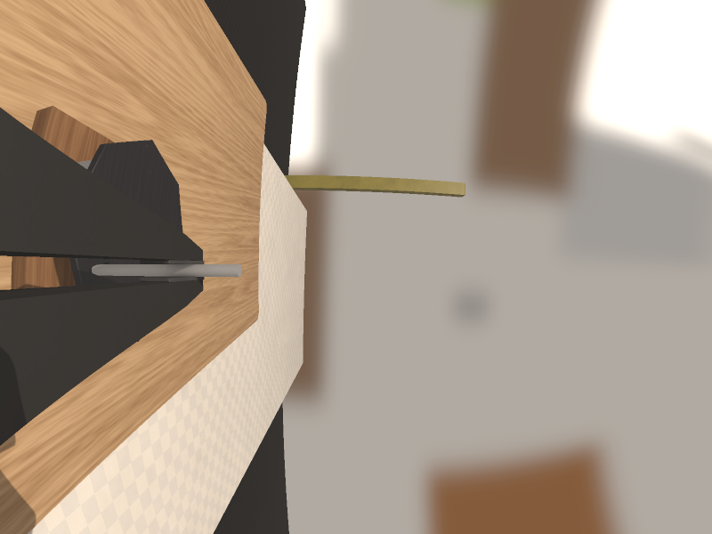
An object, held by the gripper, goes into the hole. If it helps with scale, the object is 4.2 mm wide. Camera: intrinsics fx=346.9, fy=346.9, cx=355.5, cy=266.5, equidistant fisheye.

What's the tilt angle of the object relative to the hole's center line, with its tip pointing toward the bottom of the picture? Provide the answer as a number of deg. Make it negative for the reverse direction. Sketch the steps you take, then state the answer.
Tip at (93,269)
50 mm back along its center line: (201,270)
If it were straight, that would be at (202,274)
The difference has a component of 4.4 px toward the top of the picture
At about 2.99 px/mm, that's 4.4 / 2.99 = 1.5 mm
Its tail end leans asin(1.5 / 50) = 2° that way, so its tip points toward the bottom of the picture
=> 2
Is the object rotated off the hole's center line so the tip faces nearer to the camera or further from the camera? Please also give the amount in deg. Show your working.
If it were straight, the object would be seen about 48° from end-on
It's seen about 47° from end-on
Its tail end leans 48 - 47 = 1° nearer to the camera, so its tip points further from the camera
=> 1° further
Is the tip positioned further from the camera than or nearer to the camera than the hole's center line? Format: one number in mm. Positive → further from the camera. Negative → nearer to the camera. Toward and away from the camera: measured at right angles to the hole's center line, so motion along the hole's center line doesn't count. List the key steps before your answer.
Tip at (93,269), hole at (106,268)
Gap along the axis ≈ 3.6 mm
Pushed straight in, it lands at (87,269)
Its miss has a component of 19.0 px nearer to the camera
Scale that way ≈ 1.48 px/mm
Offset = 19.0 / 1.48 = 12.8 mm
=> -12.8
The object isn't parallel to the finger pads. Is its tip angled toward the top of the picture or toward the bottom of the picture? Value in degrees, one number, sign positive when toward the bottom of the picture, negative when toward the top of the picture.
0
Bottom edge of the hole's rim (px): (106,275)
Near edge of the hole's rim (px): (102,268)
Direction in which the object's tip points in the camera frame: [-1.00, 0.00, 0.00]
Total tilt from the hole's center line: 2°
